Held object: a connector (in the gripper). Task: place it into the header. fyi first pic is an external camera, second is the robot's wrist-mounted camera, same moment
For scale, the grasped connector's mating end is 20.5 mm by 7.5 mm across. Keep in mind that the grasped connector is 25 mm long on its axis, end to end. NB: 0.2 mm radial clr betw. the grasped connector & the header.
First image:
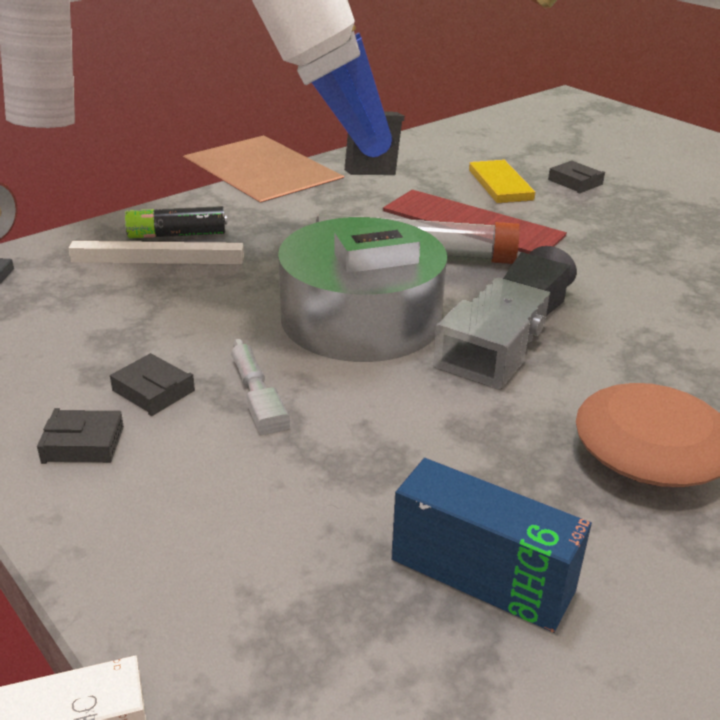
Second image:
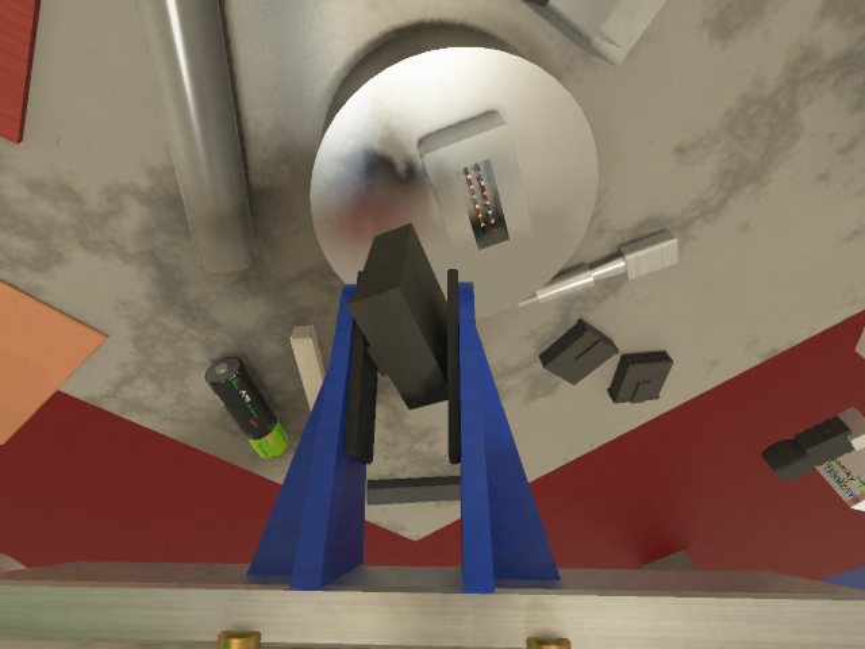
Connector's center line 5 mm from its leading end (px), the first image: [371, 161]
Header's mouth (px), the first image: [377, 236]

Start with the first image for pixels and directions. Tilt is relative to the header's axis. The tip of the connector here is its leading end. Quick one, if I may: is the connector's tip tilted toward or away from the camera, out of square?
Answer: Toward

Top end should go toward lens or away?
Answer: toward

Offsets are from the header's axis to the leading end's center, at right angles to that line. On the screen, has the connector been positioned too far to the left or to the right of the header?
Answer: It has been positioned too far to the left.

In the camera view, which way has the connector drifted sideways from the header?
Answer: To the left

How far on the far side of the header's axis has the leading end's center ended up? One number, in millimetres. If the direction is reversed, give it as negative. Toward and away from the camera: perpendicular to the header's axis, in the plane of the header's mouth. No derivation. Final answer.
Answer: 17.5

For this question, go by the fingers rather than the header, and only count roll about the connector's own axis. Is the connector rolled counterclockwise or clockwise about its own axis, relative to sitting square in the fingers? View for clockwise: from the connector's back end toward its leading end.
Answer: Counterclockwise
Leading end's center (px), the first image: [369, 173]
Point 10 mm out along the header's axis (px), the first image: [377, 214]
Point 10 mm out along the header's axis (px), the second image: [493, 228]
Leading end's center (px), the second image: [414, 275]
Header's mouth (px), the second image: [483, 207]
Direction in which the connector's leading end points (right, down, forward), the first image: [-0.10, 0.89, 0.44]

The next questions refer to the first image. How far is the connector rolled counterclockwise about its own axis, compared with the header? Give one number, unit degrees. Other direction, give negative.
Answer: 3

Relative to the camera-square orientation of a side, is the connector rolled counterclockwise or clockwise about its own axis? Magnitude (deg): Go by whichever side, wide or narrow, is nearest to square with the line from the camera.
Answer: 24° counterclockwise
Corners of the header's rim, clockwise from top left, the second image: [454, 171], [489, 158], [509, 239], [478, 250]
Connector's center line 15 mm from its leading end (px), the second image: [409, 318]
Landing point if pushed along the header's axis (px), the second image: [407, 225]
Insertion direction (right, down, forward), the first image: [-0.02, 0.82, 0.57]
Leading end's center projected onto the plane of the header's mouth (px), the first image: [368, 218]
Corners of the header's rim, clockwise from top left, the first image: [350, 235], [397, 229], [403, 237], [356, 243]
